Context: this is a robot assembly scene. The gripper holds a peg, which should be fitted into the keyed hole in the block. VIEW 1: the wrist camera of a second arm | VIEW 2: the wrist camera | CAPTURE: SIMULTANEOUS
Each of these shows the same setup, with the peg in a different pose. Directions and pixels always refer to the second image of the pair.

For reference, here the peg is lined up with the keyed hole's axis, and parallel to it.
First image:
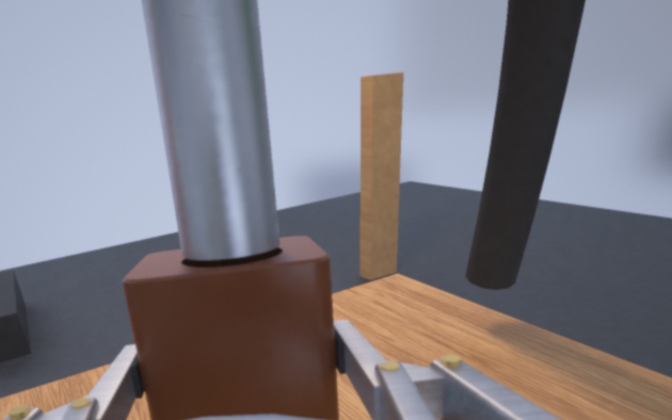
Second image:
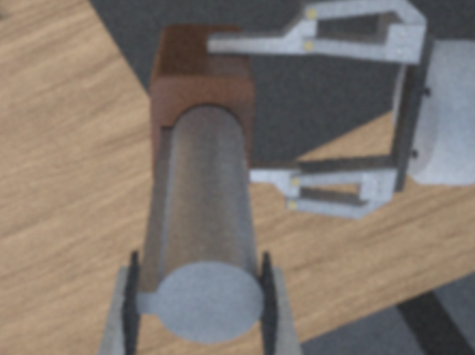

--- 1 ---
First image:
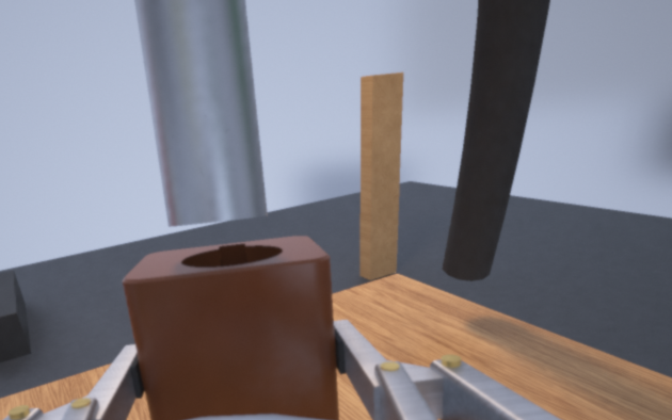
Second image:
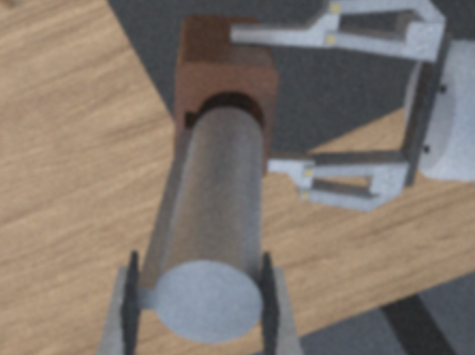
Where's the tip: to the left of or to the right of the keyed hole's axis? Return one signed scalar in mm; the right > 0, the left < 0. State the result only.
-1.8
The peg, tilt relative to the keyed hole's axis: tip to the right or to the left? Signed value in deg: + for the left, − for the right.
-5
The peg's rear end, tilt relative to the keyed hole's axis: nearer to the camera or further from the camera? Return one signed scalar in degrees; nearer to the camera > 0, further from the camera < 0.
1
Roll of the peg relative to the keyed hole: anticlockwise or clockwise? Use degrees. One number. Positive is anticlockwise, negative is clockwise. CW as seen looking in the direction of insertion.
2
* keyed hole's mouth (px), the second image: (229,122)
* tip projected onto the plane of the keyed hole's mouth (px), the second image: (226,128)
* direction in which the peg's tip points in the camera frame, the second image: [0.09, -0.46, 0.89]

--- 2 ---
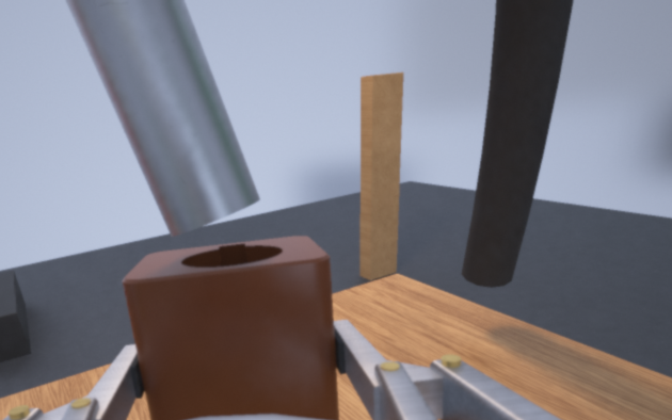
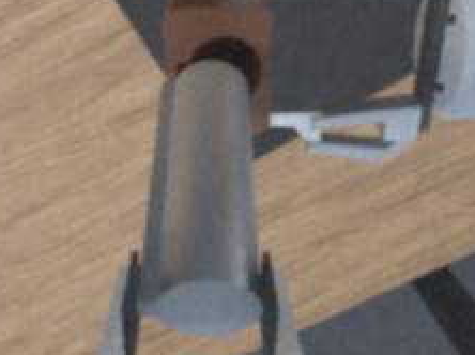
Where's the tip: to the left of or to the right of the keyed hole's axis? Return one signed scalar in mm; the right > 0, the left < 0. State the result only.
-6.6
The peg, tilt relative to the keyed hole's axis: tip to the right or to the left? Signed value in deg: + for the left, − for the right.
-2
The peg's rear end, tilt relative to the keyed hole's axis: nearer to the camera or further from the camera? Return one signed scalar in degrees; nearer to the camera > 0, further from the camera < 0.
-15
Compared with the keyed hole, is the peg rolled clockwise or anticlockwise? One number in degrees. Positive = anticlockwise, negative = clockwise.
-3
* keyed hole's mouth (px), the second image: (225,71)
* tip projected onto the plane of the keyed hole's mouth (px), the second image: (210,80)
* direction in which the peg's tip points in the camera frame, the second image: [0.01, -0.68, 0.73]
